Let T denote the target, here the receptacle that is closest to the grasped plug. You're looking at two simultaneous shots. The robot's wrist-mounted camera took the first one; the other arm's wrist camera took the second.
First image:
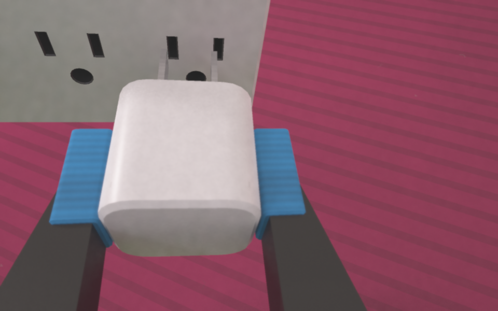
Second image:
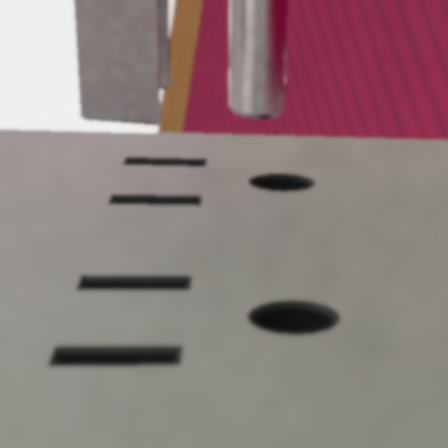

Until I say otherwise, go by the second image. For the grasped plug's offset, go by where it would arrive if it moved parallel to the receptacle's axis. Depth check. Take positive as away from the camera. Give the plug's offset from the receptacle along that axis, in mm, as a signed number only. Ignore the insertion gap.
-1.6

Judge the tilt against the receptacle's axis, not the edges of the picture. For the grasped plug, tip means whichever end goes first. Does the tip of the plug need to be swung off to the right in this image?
Yes.

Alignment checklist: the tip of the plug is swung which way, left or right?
left

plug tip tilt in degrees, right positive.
-3

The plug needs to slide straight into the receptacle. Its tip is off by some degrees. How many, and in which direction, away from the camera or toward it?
2 degrees, away from the camera.

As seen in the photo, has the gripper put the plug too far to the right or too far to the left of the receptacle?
It has put it too far to the left.
